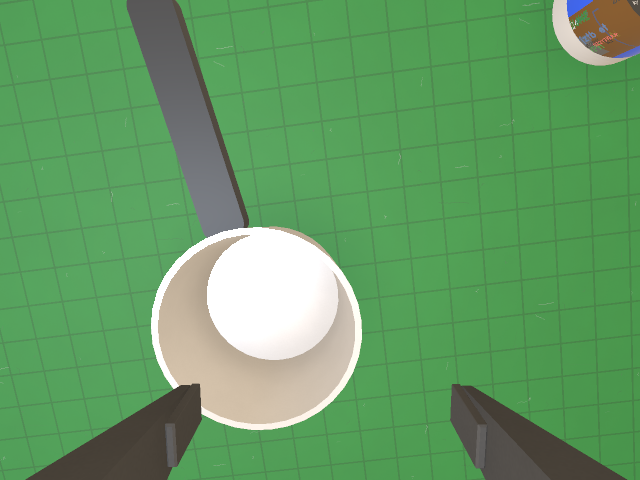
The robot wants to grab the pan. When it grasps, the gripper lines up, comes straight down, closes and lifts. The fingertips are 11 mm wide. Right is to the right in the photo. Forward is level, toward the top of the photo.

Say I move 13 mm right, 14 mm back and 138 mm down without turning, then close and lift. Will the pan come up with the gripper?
Yes

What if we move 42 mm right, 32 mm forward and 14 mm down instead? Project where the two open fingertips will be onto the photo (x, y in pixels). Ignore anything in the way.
(351, 278) and (582, 278)

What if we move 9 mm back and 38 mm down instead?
(233, 368) and (417, 368)
